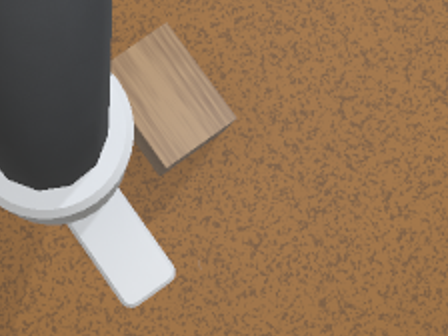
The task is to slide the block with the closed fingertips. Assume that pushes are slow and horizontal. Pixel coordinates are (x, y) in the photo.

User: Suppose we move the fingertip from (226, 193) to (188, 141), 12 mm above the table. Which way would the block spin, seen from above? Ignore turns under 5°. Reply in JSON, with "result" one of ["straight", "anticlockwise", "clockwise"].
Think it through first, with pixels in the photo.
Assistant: In the photo, it goes mostly up.
The center of mass is at (163, 102). Projected to the push's height, it's at (161, 106).
The push's line passes through the center of mass.
Pushing up, through the center of mass, slides it with almost no turn.
Answer: {"result": "straight"}
